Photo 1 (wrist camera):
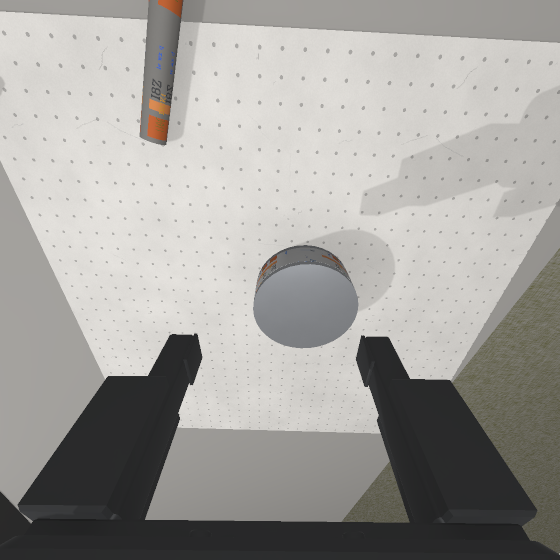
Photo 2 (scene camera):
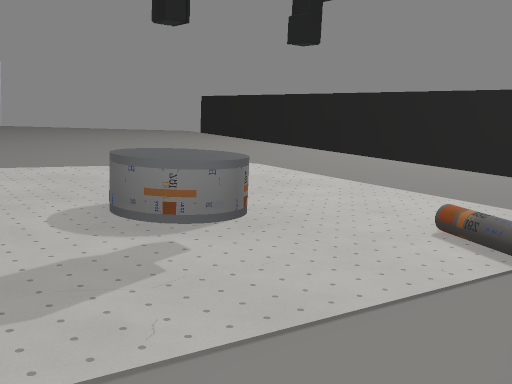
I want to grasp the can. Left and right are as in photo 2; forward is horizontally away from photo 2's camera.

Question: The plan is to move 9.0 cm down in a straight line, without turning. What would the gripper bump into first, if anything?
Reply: The can
